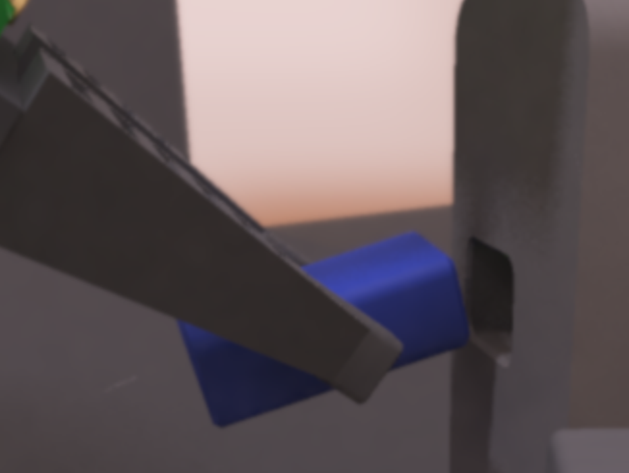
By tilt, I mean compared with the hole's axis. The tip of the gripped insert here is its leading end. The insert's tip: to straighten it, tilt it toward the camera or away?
Away, by 3°.

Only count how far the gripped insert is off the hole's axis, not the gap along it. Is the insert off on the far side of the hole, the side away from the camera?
Yes

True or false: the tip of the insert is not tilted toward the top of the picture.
False

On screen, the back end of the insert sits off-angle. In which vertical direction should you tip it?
Up

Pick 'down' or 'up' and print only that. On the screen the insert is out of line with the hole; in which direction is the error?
up
